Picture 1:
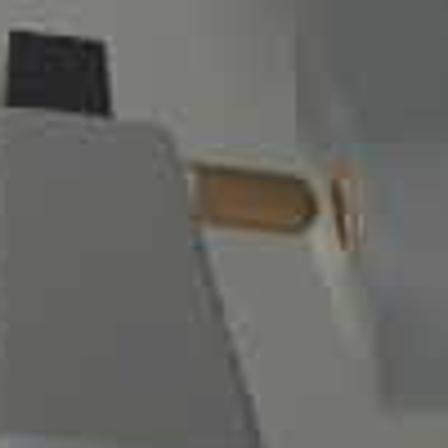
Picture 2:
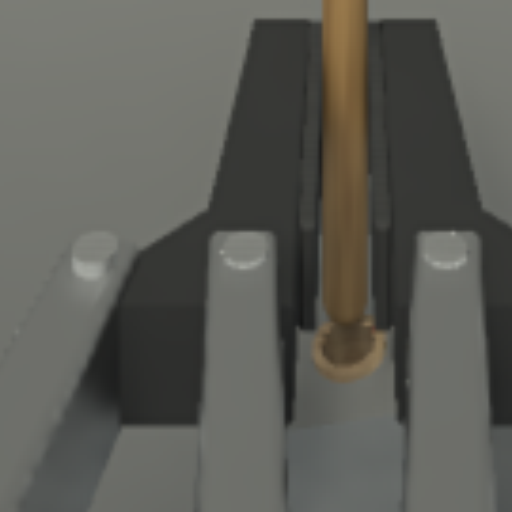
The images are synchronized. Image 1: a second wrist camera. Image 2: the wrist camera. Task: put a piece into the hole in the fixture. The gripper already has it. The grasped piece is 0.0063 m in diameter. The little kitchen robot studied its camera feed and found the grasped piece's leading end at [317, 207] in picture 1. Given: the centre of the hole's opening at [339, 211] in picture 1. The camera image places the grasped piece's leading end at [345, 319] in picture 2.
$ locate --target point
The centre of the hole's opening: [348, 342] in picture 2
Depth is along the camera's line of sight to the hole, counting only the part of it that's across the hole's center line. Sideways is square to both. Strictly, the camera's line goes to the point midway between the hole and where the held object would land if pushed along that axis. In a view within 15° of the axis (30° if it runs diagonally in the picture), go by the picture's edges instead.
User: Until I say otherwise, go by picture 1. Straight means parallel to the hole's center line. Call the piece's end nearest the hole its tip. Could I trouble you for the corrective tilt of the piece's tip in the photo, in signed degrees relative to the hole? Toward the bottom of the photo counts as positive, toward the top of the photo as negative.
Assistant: -8°

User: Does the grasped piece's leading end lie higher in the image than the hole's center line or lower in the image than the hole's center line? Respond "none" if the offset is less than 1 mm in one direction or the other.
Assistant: none
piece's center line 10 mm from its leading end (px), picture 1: [231, 197]
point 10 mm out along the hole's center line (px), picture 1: [253, 216]
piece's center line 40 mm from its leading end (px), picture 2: [345, 28]
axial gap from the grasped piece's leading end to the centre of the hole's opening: 2.4 mm
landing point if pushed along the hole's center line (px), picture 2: [347, 336]
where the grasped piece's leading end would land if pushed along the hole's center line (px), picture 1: [337, 206]

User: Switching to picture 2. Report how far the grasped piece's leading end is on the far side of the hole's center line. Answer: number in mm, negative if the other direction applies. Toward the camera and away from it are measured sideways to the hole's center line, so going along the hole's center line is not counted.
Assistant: 1.0

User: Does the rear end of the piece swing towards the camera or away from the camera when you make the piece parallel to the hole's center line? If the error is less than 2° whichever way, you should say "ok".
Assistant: ok
